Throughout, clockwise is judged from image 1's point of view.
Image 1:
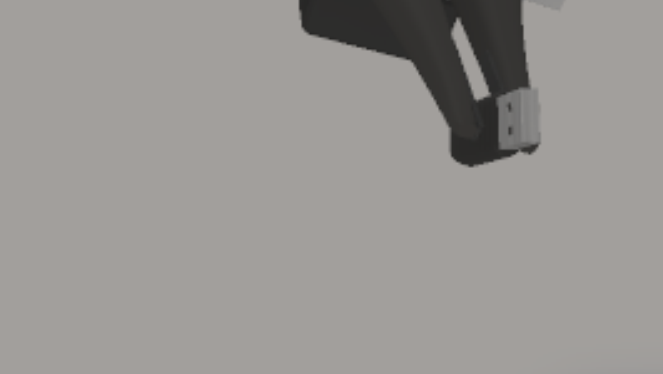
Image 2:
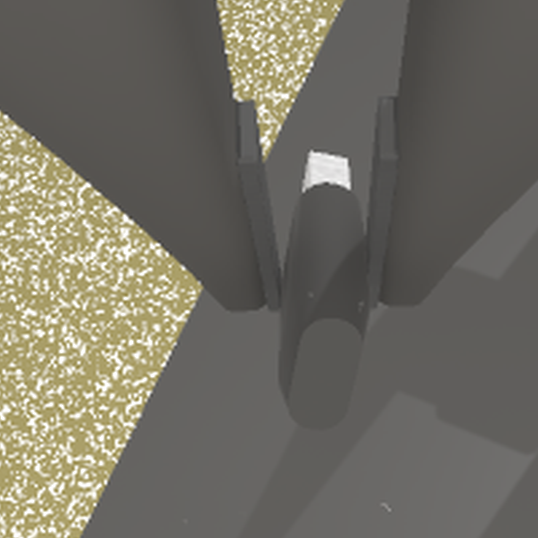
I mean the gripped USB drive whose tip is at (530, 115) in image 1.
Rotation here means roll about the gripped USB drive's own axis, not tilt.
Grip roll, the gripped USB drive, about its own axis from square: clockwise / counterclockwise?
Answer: Counterclockwise

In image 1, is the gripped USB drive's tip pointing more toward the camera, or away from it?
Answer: Toward
